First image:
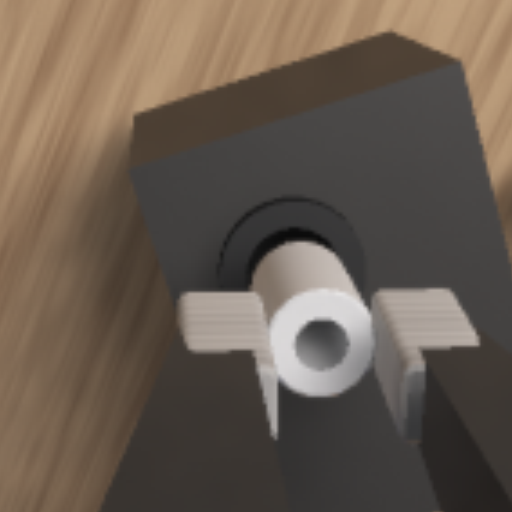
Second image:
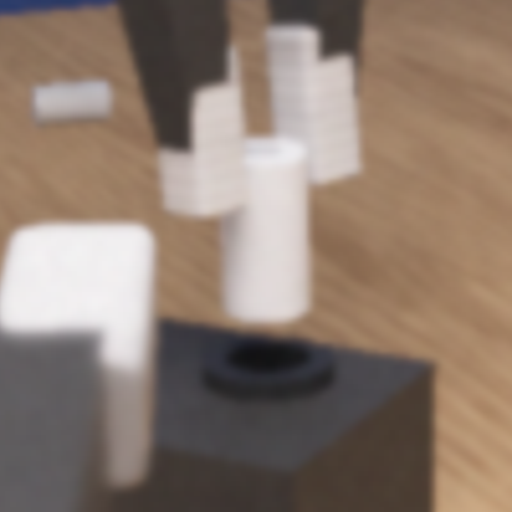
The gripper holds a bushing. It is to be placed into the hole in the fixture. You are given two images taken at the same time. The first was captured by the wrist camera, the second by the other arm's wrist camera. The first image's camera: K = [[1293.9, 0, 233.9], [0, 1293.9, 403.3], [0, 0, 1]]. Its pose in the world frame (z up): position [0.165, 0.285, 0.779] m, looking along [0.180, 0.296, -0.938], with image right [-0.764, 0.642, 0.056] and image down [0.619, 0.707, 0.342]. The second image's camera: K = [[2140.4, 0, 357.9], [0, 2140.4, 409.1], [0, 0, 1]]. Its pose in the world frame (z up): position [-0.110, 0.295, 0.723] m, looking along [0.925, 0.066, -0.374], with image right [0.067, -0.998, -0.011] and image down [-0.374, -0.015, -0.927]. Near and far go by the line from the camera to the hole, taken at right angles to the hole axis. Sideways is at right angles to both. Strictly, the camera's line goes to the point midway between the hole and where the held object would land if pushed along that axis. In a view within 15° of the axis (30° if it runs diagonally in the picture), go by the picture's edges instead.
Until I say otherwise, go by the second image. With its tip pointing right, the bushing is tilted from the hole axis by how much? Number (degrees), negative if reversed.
0
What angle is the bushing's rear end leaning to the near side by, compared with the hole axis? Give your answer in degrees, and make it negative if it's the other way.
0
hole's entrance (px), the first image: [293, 274]
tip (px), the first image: [299, 289]
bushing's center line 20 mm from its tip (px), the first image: [318, 336]
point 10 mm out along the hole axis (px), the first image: [301, 294]
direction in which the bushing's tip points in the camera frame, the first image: [-0.06, -0.34, 0.94]
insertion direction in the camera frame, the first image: [-0.06, -0.34, 0.94]
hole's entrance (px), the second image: [268, 357]
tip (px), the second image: [266, 306]
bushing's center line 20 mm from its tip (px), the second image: [262, 171]
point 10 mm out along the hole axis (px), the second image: [266, 292]
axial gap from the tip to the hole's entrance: 7.8 mm
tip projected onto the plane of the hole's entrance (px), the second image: [268, 357]
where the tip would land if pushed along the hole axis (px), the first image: [293, 274]
